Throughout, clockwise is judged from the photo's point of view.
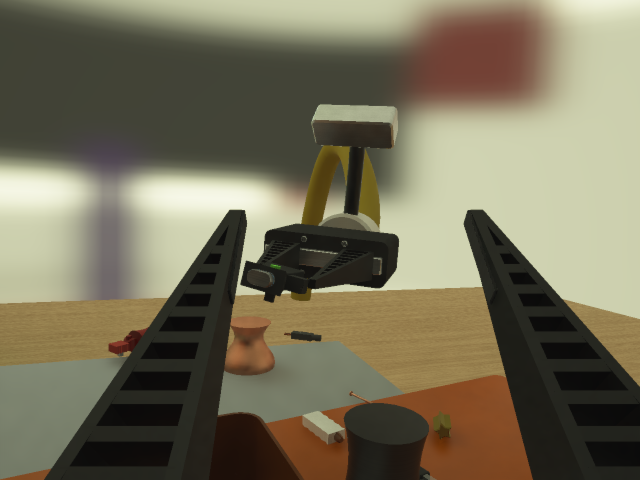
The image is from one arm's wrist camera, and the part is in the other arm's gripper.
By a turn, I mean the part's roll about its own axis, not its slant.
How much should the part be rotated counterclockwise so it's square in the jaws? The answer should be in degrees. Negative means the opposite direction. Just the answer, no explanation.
7
